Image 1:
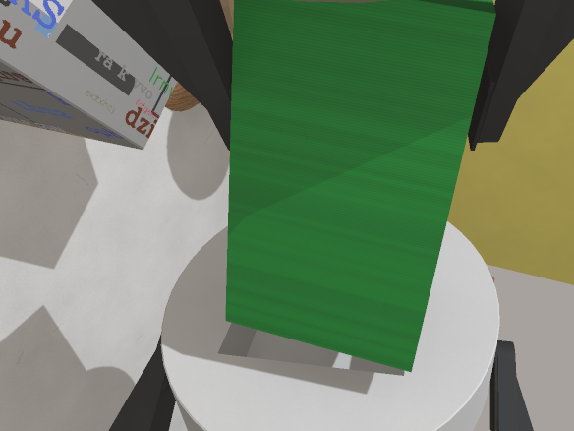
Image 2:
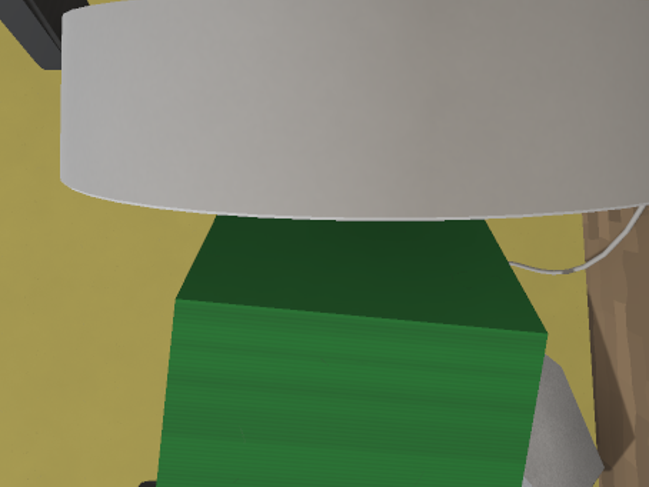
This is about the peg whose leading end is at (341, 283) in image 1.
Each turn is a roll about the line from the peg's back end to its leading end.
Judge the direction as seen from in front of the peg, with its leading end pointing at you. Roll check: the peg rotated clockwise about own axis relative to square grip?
no
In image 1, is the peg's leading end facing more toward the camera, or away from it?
away
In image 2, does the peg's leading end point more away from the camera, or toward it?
toward
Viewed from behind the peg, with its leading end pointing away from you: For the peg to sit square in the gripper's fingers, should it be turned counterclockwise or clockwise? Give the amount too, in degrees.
counterclockwise, 13 degrees
